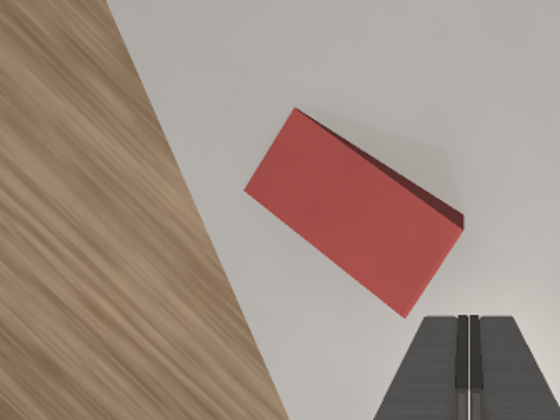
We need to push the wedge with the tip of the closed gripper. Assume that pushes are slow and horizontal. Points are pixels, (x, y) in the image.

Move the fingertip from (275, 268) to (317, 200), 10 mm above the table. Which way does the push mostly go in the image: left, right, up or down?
up

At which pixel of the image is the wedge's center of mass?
(375, 222)

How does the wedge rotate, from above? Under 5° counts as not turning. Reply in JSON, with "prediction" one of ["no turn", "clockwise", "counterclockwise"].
{"prediction": "clockwise"}
